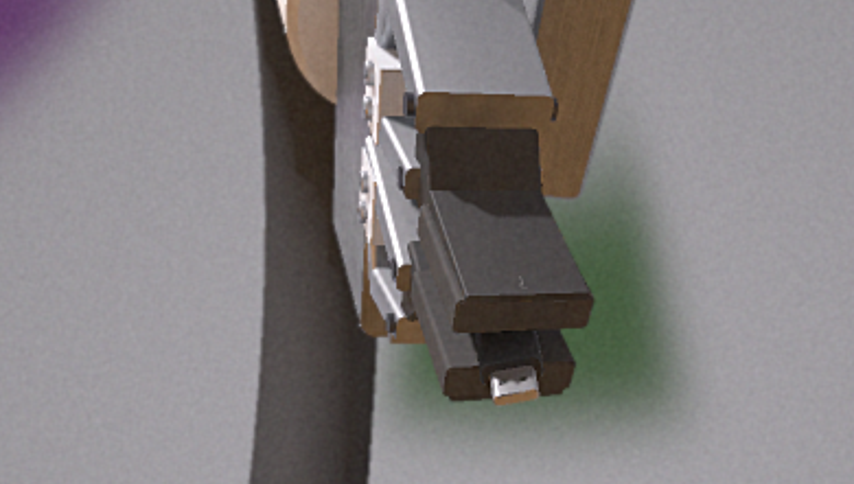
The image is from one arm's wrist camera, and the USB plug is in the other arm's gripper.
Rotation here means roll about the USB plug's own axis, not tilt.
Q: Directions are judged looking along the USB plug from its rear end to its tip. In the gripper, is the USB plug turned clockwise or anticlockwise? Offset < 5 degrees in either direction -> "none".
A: Clockwise
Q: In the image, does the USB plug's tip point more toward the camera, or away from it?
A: Toward
